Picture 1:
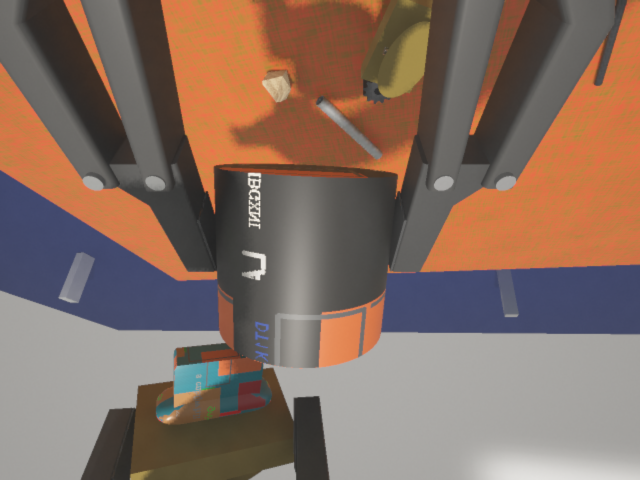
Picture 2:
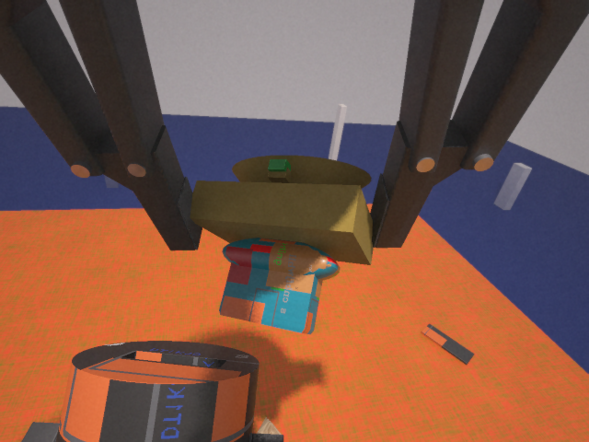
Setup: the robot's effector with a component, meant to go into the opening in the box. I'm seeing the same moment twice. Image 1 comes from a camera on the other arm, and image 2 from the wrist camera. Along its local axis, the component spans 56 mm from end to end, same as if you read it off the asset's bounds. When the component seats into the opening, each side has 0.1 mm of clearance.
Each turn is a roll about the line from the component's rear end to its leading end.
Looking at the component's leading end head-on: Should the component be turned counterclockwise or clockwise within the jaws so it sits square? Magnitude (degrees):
19.6 degrees clockwise
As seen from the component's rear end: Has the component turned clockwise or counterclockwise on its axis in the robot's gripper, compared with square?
clockwise
